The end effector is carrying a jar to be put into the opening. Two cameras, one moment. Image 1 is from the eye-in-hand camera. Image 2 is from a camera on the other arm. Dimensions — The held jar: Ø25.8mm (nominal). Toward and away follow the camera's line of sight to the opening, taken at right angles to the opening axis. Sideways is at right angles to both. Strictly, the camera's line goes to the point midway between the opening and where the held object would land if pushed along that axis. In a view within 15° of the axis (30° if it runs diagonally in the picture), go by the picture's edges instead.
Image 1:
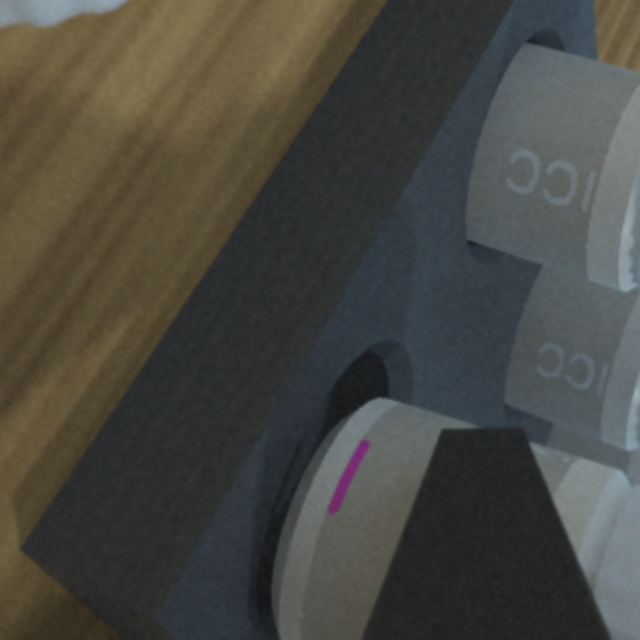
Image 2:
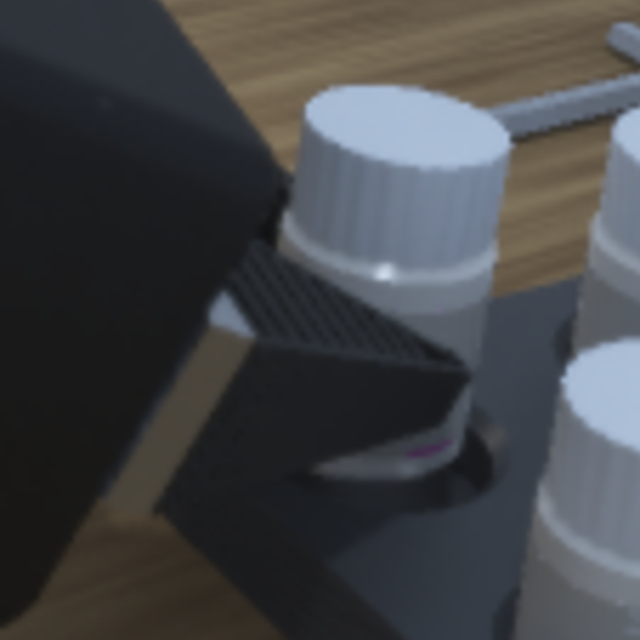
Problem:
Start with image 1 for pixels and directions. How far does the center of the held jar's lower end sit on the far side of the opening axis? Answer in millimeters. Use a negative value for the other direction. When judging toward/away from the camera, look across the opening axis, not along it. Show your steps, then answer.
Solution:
Image 1: leading end at (328, 520), opening at (342, 485)
Image 2: leading end at (355, 437), opening at (387, 441)
Let g be the gap along the axis, d the offset away from image 1's camera, and s the offset downward in image 1
s ≈ 3.6 mm
In image 1 it looks 0.1 mm out along the axis: 0.94 g + 0.34 d - 0.01 s = 0.1
In image 2 it looks -3.9 mm across the axis (right is positive): 0.81 d - 0.59 s = -3.9
Solving: g = 0.9 mm, d = -2.2 mm
Answer: -2.2
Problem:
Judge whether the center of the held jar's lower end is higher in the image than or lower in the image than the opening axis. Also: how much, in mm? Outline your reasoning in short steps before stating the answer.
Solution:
Leading end at (328, 520), opening at (342, 485)
Gap along the axis ≈ 0.9 mm
Pushed straight in, it lands at (321, 517)
Its miss has a component of 38.4 px down in the image
Scale that way ≈ 10.53 px/mm
Offset = 38.4 / 10.53 = 3.6 mm
Answer: Lower, 3.6 mm
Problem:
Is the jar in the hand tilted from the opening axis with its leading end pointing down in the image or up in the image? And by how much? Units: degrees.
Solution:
Down, 4 degrees
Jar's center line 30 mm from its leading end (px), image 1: (616, 622)
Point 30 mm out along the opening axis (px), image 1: (616, 603)
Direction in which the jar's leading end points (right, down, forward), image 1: [-0.93, -0.18, 0.33]
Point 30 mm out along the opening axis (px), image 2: (417, 223)
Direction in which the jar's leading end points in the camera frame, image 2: [-0.17, 0.93, 0.34]
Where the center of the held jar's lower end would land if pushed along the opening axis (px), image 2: (355, 444)
